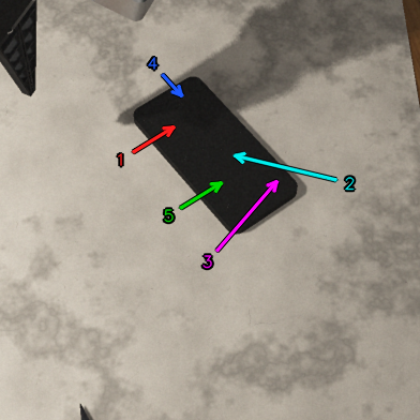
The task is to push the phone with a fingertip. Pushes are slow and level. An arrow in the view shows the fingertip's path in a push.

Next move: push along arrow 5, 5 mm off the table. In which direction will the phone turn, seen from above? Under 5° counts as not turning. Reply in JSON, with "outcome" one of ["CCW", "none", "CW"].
{"outcome": "CCW"}
